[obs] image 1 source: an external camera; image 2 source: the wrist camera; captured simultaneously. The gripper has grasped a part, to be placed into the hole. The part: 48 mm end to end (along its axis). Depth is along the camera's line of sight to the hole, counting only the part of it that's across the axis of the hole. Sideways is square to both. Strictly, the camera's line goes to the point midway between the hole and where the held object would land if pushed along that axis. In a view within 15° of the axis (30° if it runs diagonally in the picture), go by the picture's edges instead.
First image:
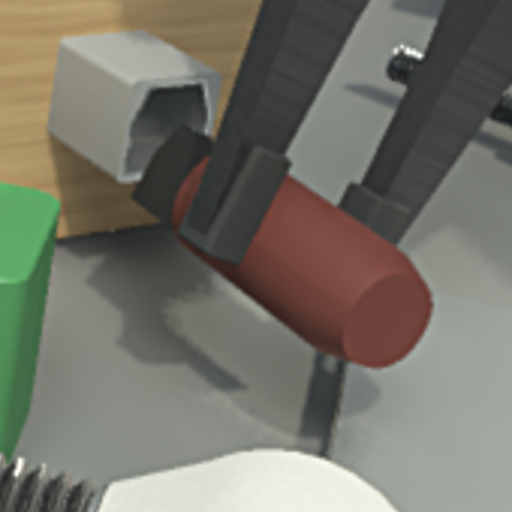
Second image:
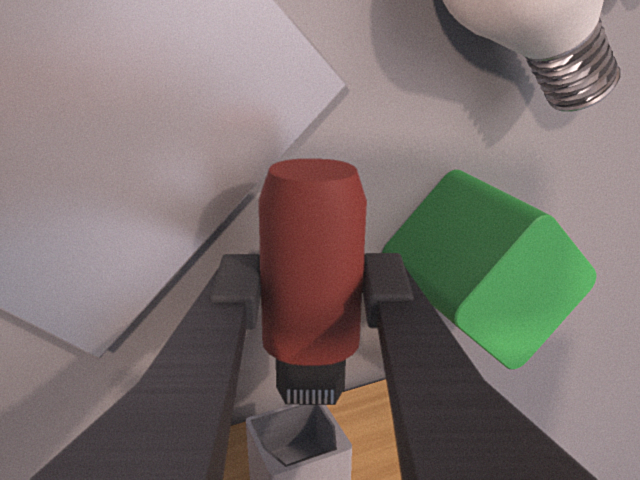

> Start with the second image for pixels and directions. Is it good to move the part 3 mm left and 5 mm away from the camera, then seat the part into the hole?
Not yet. That move goes the wrong way. Tilt the part's tail end 3° towards the camera, pivoting on its leading end. Roll it 23° counterclockwise, as seen from its tail end. Move the part 3 mm left and 5 mm towards the camera. Then push it straight in.
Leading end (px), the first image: x=181, y=170
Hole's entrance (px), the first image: x=170, y=127
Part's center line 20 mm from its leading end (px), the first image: x=261, y=228
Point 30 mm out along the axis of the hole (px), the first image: x=294, y=203
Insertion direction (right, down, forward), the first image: [-0.49, -0.31, 0.82]
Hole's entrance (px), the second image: x=297, y=432
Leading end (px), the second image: x=310, y=384
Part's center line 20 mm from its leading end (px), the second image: x=311, y=303
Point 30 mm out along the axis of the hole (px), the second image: x=295, y=316
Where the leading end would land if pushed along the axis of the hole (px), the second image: x=310, y=417
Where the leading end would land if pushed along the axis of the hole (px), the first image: x=145, y=147
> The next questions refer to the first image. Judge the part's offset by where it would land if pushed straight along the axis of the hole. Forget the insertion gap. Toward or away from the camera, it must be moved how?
Away from the camera
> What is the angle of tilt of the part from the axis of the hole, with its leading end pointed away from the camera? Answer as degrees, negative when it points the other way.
+1
